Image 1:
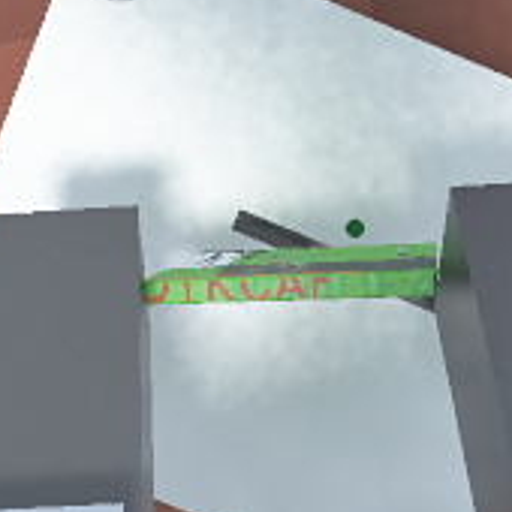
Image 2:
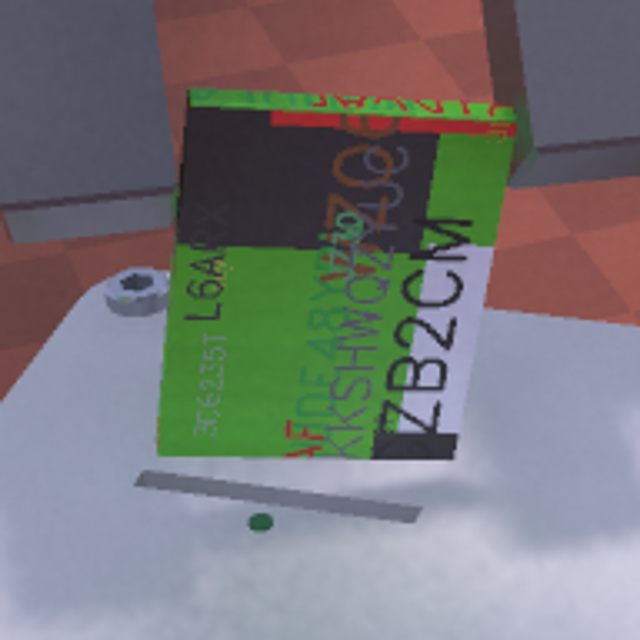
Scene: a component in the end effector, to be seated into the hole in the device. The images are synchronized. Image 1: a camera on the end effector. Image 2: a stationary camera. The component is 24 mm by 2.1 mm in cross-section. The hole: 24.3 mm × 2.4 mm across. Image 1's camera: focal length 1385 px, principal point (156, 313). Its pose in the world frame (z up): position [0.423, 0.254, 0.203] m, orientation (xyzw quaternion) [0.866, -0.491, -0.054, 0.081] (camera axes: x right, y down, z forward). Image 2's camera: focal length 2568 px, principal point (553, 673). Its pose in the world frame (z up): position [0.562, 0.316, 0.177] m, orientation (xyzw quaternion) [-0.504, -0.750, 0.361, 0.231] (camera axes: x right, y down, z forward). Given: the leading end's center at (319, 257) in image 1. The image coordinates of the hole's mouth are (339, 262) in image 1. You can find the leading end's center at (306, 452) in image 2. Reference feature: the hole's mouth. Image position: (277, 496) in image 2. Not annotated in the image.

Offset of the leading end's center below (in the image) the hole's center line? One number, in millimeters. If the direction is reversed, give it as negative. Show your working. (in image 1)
Leading end at (319, 257), hole at (339, 262)
Gap along the axis ≈ 5.0 mm
Pushed straight in, it lands at (314, 250)
Its miss has a component of 11.7 px toward the top of the picture
Scale that way ≈ 9.21 px/mm
Offset = 11.7 / 9.21 = 1.3 mm
=> -1.3
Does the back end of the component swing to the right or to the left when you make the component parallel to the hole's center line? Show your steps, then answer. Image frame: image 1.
Leading end at (319, 257)
30 mm back along its center line: (288, 285)
If it were straight, that would be at (355, 313)
The difference has a component of 66.7 px to the left
At about 12.12 px/mm, that's 66.7 / 12.12 = 5.5 mm
Its back end leans asin(5.5 / 30) = 11° that way, so its leading end points to the right
=> right
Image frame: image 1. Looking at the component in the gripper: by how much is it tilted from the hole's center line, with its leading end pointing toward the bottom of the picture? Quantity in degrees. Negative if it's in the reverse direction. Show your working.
Leading end at (319, 257)
30 mm back along its center line: (288, 285)
If it were straight, that would be at (355, 313)
The difference has a component of 25.9 px toward the top of the picture
At about 11.9 px/mm, that's 25.9 / 11.9 = 2.2 mm
Its back end leans asin(2.2 / 30) = 4° that way, so its leading end points toward the bottom of the picture
=> 4
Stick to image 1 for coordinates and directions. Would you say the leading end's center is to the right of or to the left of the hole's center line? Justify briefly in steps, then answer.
Leading end at (319, 257), hole at (339, 262)
Gap along the axis ≈ 5.0 mm
Pushed straight in, it lands at (314, 250)
Its miss has a component of 25.0 px to the left
Scale that way ≈ 9.33 px/mm
Offset = 25.0 / 9.33 = 2.7 mm
=> left
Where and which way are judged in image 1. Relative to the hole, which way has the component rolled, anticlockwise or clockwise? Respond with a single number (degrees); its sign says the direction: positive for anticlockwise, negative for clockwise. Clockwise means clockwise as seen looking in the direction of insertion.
26
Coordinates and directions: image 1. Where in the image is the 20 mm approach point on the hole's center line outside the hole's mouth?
(364, 295)
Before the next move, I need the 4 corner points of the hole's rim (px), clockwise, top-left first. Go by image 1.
(239, 208), (447, 294), (437, 314), (230, 229)
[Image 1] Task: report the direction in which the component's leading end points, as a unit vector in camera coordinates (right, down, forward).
[0.20, -0.12, 0.97]
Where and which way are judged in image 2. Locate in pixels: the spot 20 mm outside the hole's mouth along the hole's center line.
(255, 284)
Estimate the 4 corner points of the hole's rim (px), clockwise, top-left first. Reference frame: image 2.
(143, 469), (423, 507), (414, 524), (133, 485)
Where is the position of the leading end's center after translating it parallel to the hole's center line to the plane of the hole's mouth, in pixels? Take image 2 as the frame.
(310, 502)
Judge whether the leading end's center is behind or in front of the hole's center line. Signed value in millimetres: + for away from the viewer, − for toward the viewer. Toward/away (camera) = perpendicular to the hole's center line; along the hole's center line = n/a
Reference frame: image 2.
-1.3
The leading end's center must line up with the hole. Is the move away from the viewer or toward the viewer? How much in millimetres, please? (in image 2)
1.3 mm away
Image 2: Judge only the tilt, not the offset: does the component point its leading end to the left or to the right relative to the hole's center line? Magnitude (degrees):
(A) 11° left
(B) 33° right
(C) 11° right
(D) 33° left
A
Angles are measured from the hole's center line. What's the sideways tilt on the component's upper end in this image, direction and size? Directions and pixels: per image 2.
Right, 11°
